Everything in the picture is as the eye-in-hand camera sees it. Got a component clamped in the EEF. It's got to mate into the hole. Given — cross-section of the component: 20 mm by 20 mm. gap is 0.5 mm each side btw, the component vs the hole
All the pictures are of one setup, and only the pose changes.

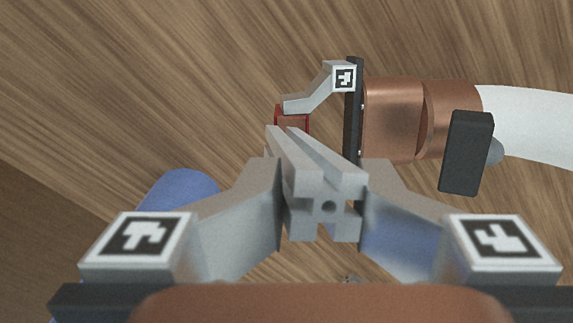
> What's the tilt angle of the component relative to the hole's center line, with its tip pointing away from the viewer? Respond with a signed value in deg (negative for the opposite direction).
11.2

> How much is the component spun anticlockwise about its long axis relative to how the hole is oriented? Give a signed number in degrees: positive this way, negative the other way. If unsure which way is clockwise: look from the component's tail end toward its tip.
-7.5

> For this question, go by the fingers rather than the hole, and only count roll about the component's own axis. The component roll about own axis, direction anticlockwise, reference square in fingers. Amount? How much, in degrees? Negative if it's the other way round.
-5.8
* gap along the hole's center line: 19.5 mm

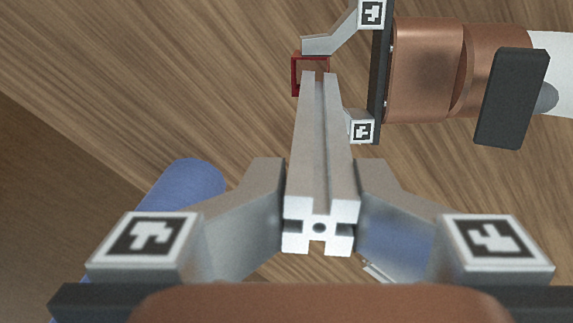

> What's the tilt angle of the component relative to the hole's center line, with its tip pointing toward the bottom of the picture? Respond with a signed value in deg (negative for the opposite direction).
-4.3

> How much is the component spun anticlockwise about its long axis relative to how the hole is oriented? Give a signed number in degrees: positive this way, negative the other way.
-4.7

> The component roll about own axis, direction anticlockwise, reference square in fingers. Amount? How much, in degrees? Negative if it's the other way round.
-4.7

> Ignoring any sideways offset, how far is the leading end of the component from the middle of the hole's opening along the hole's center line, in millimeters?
Can't tell exactly when looking along the axis: about 4 to 28 mm. A side view would help.

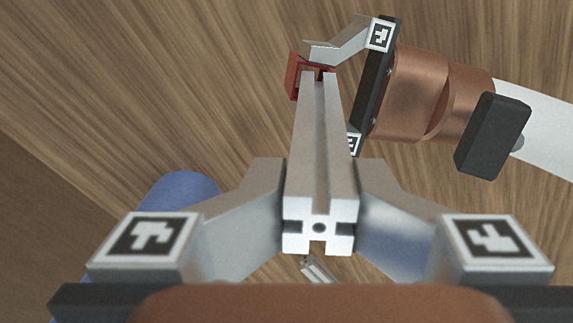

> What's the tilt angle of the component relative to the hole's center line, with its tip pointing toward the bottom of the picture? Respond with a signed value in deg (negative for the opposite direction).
-2.5

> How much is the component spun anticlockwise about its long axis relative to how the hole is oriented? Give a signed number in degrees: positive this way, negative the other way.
10.1

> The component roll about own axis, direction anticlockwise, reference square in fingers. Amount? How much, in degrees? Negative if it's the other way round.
-3.0
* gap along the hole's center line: 7.8 mm

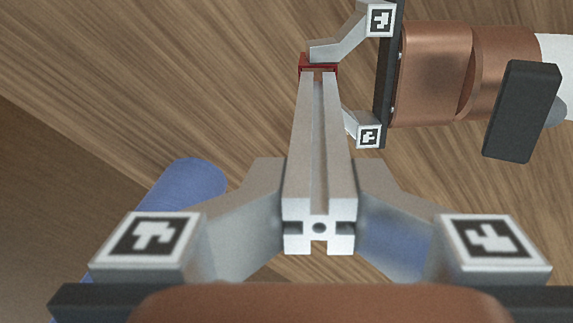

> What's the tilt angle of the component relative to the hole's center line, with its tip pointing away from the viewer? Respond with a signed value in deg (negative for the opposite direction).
0.0

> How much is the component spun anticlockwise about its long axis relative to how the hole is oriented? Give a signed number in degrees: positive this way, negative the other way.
0.0

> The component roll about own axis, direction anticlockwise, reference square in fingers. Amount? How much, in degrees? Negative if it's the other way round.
0.0
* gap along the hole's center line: 6.6 mm

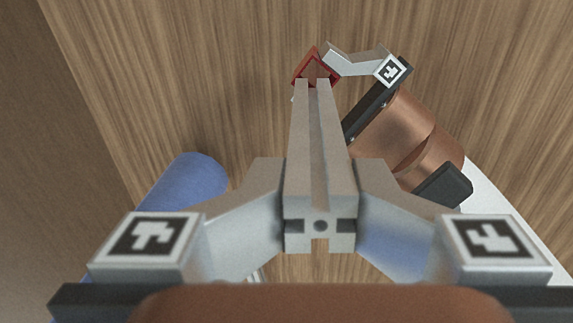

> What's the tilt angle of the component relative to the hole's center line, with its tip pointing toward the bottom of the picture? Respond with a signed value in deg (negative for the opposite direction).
0.7

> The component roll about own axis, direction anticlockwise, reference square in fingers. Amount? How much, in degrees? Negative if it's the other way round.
0.0

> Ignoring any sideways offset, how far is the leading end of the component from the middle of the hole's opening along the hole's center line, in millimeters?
Can't tell exactly when looking along the axis: about 19 to 44 mm. A side view would help.

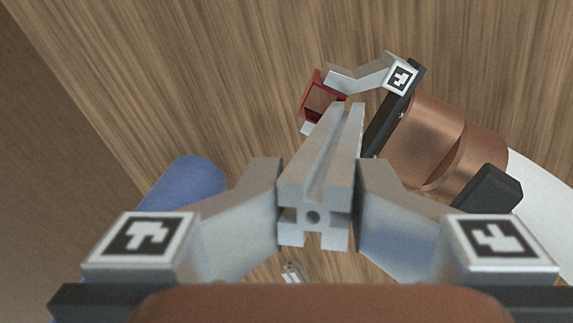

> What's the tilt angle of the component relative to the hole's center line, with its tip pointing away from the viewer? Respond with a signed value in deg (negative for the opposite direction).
7.1

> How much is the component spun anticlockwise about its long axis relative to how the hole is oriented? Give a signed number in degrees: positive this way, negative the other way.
25.1

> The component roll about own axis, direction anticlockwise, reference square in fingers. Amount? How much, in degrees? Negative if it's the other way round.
-0.7
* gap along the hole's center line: 4.0 mm

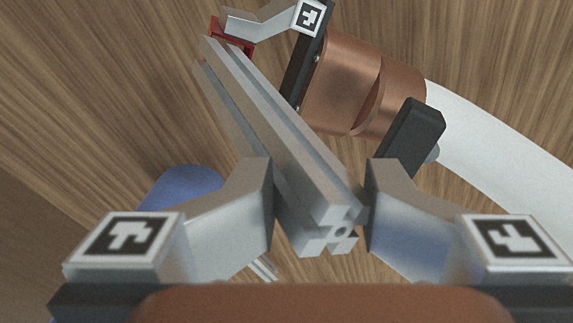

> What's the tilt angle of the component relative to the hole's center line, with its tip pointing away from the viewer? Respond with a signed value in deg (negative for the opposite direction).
-3.9

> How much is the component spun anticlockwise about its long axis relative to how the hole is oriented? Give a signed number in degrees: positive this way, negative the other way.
-3.8

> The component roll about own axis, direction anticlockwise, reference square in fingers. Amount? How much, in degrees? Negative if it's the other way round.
-28.9
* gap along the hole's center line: 5.4 mm
